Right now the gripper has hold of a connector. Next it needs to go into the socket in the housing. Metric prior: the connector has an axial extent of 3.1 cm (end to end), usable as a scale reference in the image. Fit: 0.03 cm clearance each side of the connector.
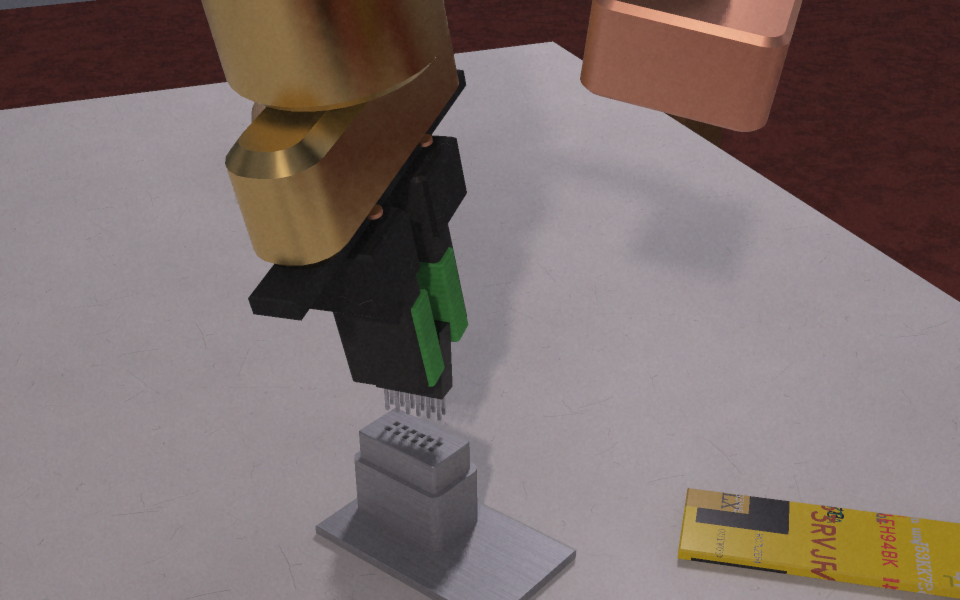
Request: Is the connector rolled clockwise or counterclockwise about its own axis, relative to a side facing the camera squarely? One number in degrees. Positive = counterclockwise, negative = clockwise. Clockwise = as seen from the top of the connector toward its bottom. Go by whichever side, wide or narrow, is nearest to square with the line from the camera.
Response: -26

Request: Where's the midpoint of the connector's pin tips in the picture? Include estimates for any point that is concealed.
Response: (415, 411)

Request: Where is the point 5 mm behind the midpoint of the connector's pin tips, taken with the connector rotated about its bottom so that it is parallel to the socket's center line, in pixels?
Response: (415, 397)

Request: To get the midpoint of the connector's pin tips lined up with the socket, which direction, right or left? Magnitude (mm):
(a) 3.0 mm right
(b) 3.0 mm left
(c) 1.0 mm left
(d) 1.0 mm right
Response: c

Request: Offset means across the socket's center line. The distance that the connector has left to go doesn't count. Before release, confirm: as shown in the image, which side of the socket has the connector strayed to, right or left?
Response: Right

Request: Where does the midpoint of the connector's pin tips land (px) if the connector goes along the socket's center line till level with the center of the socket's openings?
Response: (416, 426)

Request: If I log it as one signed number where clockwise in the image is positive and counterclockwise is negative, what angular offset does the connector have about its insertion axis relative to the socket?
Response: -18°

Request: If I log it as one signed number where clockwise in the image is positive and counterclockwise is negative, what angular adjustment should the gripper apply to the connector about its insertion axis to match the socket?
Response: 18°

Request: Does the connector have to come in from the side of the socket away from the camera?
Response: Yes

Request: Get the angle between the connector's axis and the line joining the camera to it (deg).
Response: 58 degrees

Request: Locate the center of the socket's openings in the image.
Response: (413, 436)

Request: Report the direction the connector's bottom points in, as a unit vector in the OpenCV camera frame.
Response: [0.03, 0.89, 0.46]

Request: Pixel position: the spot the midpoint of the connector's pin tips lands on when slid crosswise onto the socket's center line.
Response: (413, 421)
